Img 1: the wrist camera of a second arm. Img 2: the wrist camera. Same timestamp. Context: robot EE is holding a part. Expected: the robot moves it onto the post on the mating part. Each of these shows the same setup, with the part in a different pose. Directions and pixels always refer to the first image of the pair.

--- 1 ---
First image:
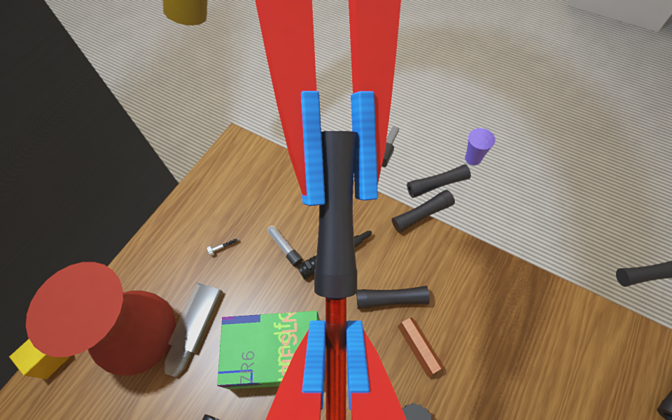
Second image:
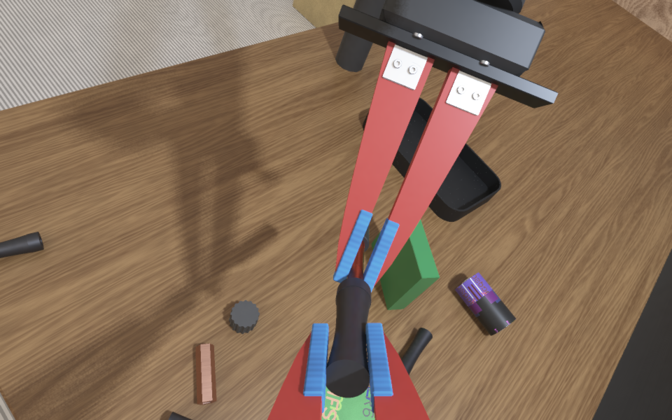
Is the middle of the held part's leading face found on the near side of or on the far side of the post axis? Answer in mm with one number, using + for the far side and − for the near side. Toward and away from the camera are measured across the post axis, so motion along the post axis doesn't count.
0

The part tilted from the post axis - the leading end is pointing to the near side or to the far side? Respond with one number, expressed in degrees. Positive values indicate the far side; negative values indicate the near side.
0
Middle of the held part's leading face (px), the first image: [335, 291]
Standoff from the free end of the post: 2 mm

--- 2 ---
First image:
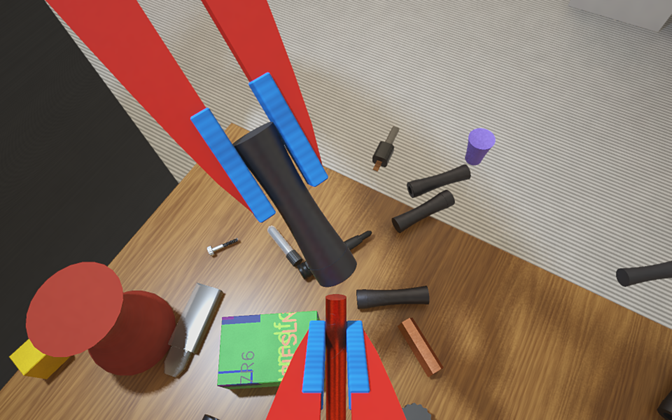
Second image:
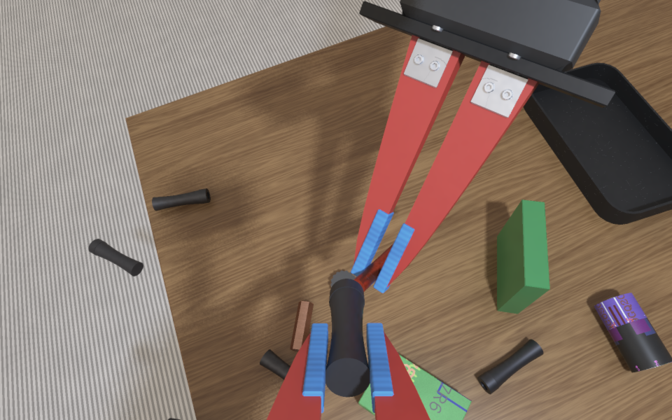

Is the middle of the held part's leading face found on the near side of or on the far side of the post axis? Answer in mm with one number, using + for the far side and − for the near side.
-1

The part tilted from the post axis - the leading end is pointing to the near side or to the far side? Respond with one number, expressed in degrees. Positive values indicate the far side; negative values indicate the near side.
19
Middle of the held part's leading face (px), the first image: [337, 272]
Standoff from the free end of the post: 10 mm

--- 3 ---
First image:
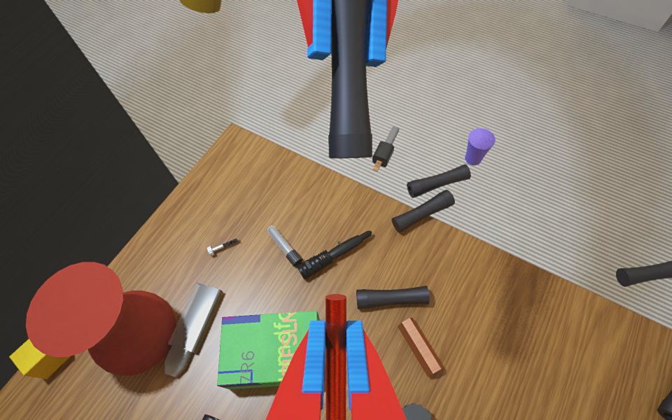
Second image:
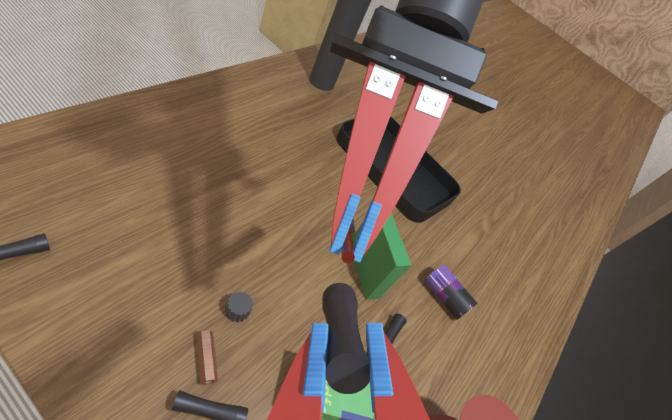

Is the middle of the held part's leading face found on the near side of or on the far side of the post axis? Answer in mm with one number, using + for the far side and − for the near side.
2

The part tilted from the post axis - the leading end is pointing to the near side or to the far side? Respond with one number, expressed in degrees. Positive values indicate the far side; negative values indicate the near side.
3
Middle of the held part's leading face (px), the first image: [350, 157]
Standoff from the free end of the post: 54 mm

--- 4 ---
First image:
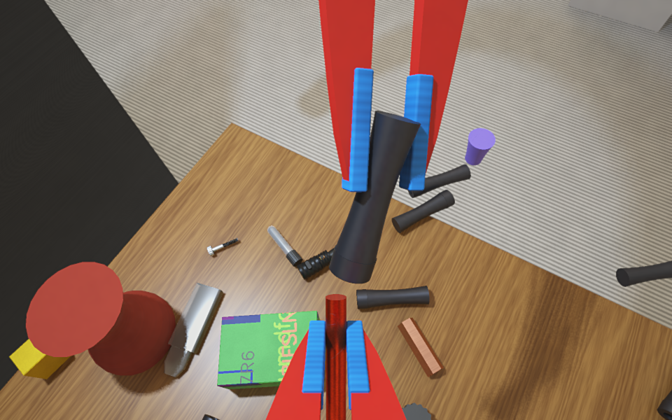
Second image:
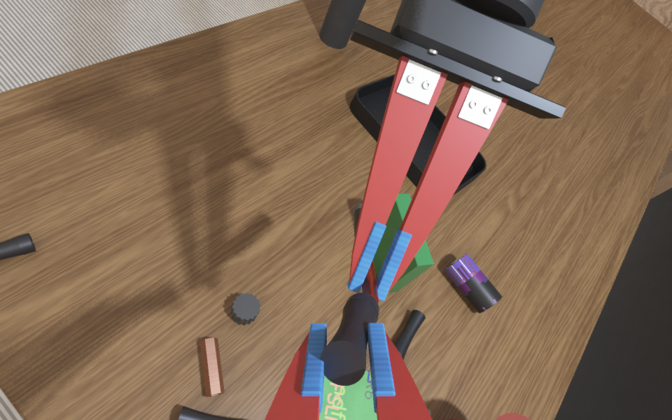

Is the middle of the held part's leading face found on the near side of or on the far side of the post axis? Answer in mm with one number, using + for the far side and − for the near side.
0

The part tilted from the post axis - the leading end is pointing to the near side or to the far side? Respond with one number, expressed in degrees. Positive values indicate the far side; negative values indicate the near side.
14
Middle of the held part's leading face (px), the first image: [349, 272]
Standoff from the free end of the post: 10 mm

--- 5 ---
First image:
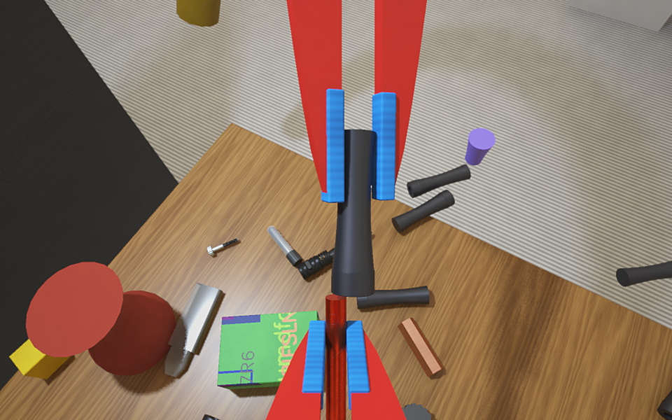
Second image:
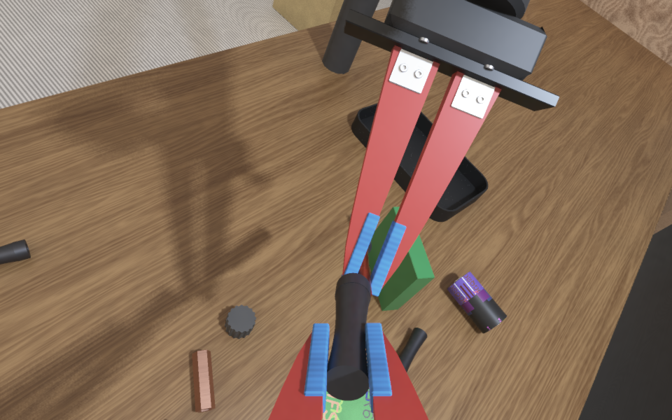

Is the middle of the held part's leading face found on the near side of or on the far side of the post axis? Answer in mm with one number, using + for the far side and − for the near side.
-2

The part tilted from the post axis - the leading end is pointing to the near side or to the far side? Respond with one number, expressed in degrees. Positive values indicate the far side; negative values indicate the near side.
-5
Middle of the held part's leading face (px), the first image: [352, 292]
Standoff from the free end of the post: 2 mm
